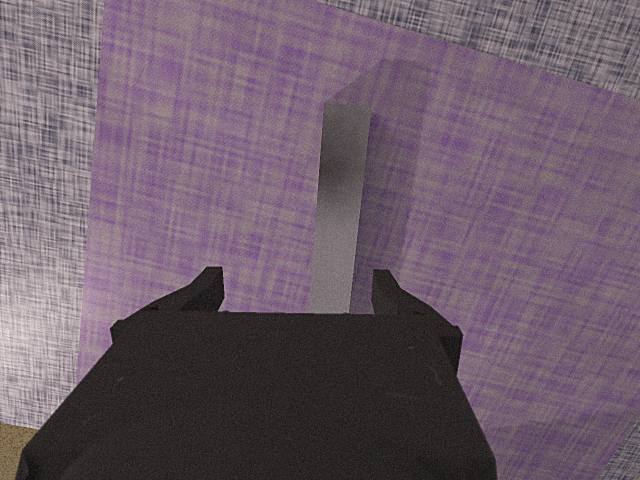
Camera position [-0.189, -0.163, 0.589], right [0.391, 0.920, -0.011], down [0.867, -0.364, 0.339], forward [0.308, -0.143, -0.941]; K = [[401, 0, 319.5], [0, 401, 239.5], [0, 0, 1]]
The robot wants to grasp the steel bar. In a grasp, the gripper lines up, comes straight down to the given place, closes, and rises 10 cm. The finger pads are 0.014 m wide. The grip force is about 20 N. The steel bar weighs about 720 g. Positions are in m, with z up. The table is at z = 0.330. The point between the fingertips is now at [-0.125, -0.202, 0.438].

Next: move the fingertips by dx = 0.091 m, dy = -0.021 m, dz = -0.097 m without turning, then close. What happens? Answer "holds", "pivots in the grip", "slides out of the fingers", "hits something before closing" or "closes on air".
pivots in the grip
